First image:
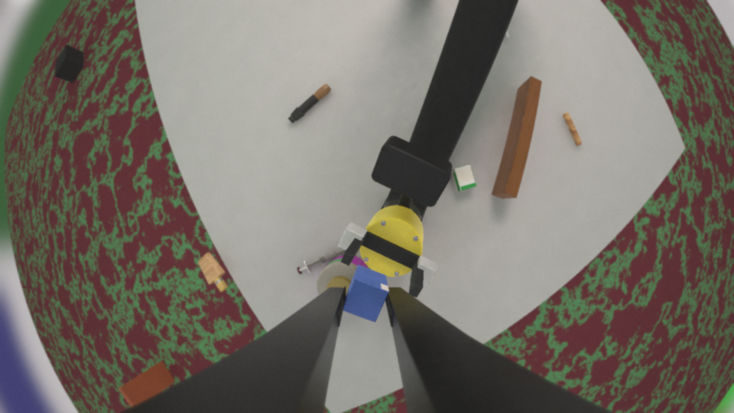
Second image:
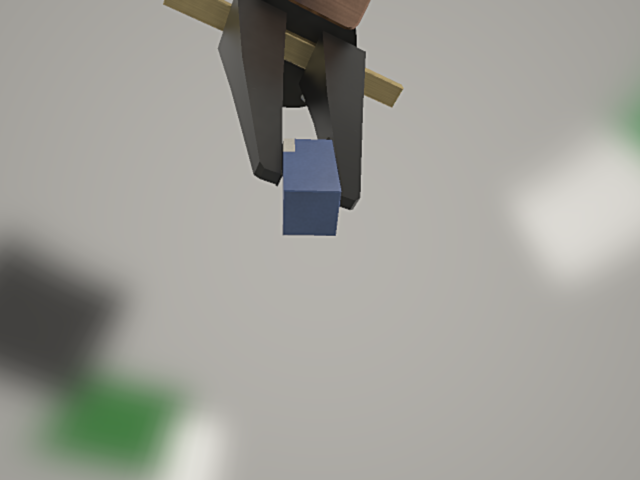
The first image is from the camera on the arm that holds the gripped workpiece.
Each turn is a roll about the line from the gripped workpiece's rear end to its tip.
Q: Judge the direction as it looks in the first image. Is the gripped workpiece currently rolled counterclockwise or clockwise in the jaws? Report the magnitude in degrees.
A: 22° clockwise
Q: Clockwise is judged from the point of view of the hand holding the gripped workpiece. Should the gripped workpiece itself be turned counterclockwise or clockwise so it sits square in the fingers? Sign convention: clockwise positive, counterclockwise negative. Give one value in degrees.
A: -22
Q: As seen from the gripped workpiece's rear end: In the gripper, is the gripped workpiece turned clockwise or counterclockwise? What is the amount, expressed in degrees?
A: 22° clockwise
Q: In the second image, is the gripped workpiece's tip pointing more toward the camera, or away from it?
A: toward
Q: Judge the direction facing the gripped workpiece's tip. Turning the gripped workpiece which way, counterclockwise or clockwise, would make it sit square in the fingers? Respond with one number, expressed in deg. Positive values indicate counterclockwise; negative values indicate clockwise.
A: -22
